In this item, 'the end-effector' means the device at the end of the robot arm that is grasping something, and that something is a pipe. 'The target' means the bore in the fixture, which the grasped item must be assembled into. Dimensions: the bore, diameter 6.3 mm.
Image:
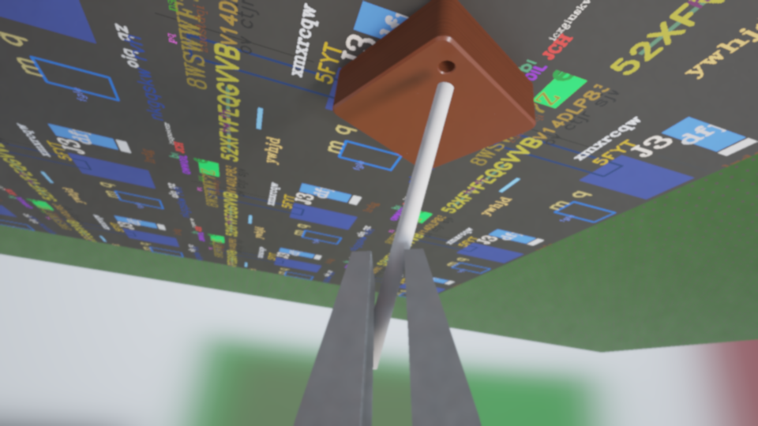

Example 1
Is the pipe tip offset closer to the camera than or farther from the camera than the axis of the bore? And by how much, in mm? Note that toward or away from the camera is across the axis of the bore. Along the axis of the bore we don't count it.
0.7 mm closer
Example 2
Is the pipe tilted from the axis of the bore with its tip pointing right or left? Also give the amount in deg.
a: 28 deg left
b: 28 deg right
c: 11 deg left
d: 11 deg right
d
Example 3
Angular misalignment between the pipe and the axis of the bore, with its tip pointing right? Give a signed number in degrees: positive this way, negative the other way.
+11
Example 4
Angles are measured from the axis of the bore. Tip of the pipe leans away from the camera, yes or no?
No
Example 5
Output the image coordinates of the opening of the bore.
[446, 67]
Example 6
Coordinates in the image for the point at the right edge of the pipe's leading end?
[453, 88]
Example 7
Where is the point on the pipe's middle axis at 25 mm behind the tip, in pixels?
[428, 147]
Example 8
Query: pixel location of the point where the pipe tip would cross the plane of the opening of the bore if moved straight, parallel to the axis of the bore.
[446, 66]
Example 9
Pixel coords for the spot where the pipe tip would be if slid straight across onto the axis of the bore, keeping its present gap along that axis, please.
[445, 88]
